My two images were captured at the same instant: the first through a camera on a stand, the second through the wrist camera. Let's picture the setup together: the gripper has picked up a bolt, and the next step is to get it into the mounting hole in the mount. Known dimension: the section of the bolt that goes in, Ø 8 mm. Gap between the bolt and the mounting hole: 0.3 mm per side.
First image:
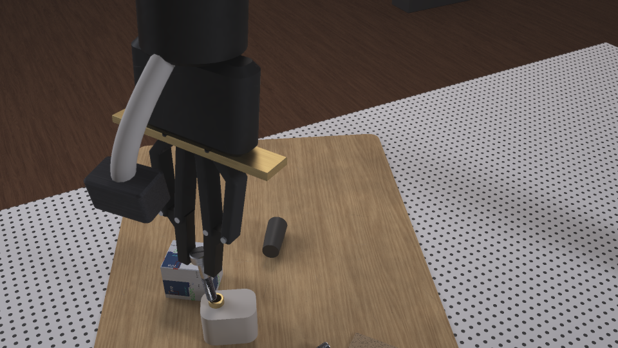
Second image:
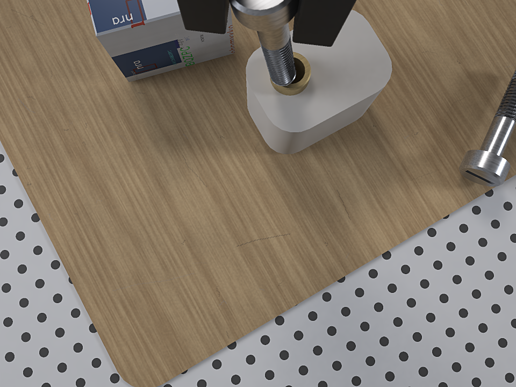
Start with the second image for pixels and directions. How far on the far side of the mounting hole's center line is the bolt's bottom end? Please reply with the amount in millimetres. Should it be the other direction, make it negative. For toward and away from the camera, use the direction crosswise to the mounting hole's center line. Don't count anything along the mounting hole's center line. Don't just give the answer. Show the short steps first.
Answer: The second image: tip at [283, 74], mounting hole at [290, 70]
The first image: tip at [212, 298], mounting hole at [216, 298]
Let g be the gap along the axis, d the offset away from the second image's camera, and s the offset to the right in the second image
s ≈ -2.1 mm
In the second image it looks -1.5 mm out along the axis: 0.41 g + 0.91 d + 0.02 s = -1.5
In the first image it looks 0.6 mm out along the axis: 0.69 g + 0.5 d - 0.52 s = 0.6
Solving: g = 0.7 mm, d = -1.9 mm
Final answer: -1.9
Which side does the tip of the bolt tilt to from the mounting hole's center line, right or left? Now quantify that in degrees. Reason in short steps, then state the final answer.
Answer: Tip at [283, 74]
30 mm back along its center line: [270, 20]
If it were straight, that would be at [291, 21]
The difference has a component of 20.5 px left
At about 4.3 px/mm, that's 20.5 / 4.3 = 4.8 mm
Its tail end leans asin(4.8 / 30) = 9° that way, so its tip points right
Final answer: 9° right
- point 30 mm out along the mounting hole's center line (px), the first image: [212, 270]
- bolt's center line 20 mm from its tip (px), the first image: [206, 278]
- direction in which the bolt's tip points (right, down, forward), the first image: [0.13, 0.85, 0.51]
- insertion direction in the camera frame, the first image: [-0.01, 0.82, 0.58]
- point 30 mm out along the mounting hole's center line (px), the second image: [301, 17]
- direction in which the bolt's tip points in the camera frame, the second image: [0.15, 0.16, 0.98]
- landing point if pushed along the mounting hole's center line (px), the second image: [282, 75]
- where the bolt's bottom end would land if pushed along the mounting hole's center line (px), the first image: [212, 298]
